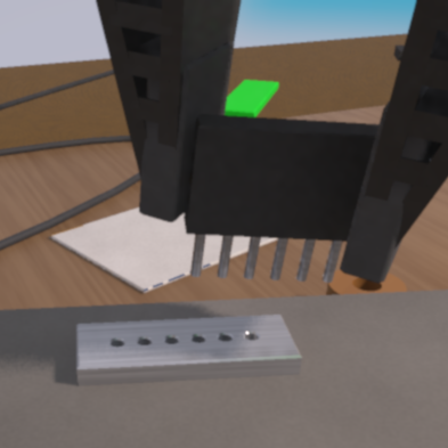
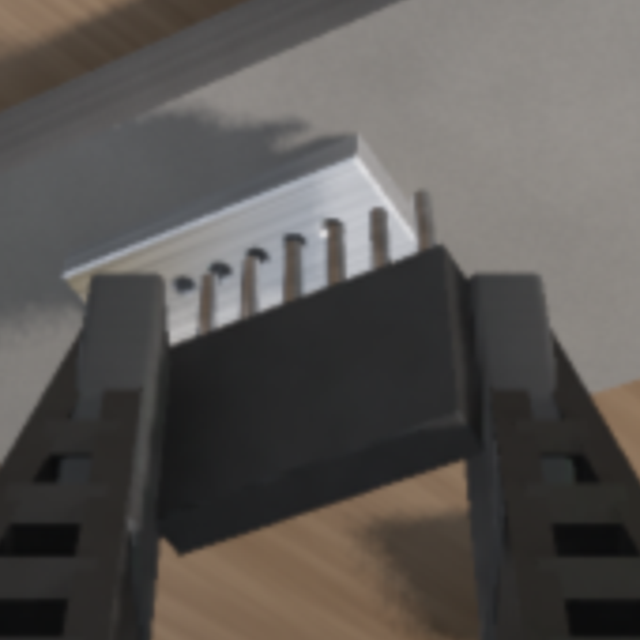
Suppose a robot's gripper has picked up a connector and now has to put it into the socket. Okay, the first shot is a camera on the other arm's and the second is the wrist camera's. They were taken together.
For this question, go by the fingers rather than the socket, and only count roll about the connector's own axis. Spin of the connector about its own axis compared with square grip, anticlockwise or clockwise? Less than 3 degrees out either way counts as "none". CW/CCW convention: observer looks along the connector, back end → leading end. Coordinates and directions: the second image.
Anticlockwise
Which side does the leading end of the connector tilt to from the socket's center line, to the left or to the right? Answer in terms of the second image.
Left
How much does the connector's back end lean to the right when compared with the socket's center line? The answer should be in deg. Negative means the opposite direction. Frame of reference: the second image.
6
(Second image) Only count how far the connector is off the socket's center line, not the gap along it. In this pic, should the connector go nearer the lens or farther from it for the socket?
Farther
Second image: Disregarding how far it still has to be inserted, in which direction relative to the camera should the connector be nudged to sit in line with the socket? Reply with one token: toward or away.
away
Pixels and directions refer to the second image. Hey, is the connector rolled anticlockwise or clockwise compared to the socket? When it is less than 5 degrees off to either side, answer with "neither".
neither
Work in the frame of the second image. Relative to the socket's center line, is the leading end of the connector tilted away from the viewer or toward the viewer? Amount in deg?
1 degree toward
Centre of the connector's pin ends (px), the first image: [261, 277]
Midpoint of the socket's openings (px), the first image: [185, 338]
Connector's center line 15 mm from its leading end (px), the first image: [275, 205]
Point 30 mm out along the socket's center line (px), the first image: [190, 185]
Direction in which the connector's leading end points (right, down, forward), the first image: [-0.07, 0.80, 0.60]
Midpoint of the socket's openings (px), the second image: [238, 264]
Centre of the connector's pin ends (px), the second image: [314, 238]
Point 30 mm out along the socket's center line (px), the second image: [195, 491]
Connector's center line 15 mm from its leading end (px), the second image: [314, 355]
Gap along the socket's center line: 8.9 mm
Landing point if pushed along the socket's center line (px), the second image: [322, 180]
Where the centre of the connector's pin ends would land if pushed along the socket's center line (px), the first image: [257, 317]
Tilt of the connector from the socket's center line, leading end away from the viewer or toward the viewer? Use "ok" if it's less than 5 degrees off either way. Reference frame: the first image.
ok
